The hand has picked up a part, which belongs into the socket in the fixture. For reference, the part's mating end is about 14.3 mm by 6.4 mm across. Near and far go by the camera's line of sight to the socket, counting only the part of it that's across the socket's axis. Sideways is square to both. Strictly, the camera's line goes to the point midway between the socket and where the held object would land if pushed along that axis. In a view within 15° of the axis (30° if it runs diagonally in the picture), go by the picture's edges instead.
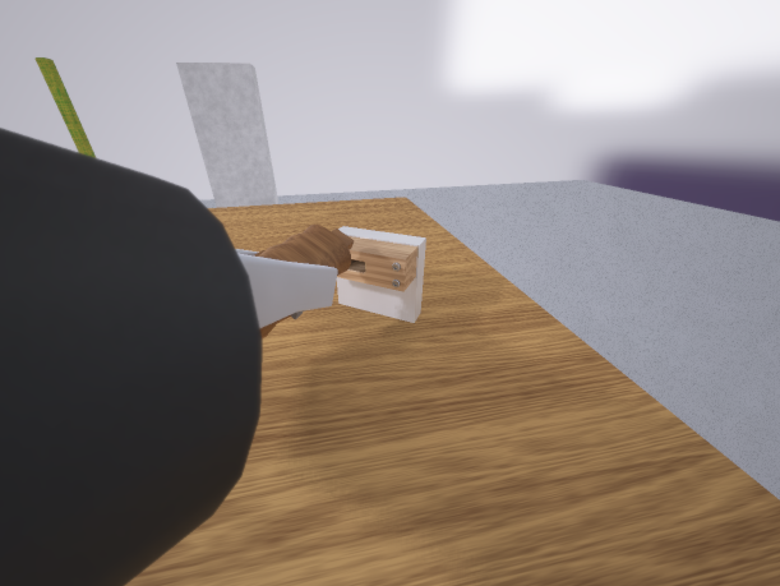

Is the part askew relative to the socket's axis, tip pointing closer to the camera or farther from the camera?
Closer

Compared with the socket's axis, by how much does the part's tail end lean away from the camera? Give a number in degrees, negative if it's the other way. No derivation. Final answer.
5.4

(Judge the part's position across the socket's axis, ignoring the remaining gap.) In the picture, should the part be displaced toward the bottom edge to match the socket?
Yes

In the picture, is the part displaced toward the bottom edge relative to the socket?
No

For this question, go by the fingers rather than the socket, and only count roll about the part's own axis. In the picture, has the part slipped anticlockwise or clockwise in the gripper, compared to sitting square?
clockwise

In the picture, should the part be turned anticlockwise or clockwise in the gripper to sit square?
anticlockwise

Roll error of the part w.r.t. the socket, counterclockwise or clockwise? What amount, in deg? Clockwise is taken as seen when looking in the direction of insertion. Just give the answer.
26.0° clockwise

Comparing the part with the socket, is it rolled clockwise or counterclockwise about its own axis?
Clockwise

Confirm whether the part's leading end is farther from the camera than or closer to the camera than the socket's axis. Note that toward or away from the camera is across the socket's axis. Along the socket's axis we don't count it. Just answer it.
Closer

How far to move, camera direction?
15.4 mm away from the camera.
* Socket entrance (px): x=354, y=265
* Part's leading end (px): x=344, y=238
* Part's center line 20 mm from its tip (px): x=324, y=251
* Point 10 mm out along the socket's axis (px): x=347, y=271
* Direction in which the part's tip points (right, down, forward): [0.49, -0.50, 0.72]
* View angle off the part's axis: 42.6°
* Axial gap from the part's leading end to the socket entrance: 12.0 mm
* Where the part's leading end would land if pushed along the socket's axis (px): x=353, y=232
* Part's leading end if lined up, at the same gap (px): x=345, y=272
